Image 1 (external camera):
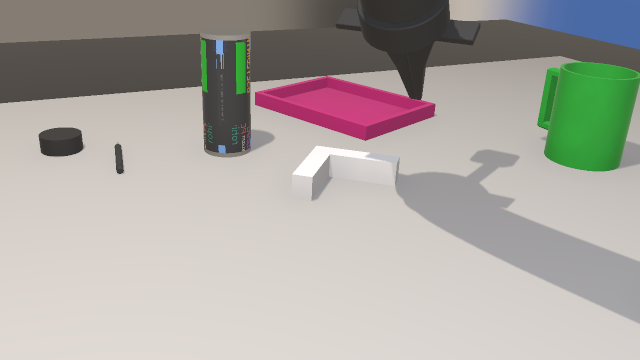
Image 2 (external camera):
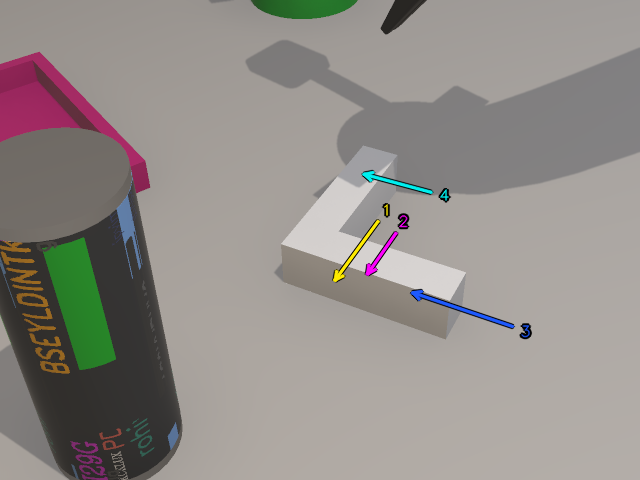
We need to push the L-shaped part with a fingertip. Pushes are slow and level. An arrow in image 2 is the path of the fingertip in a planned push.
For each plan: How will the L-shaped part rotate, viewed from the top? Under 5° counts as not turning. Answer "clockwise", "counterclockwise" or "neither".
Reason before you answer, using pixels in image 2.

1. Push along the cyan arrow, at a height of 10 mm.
Center of mass: (361, 243)
Path: (431, 192) to (364, 174)
Looking along the push, its line passes 55 mm right of the center of mass.
Pushing on the right turns it counterclockwise.
Answer: counterclockwise
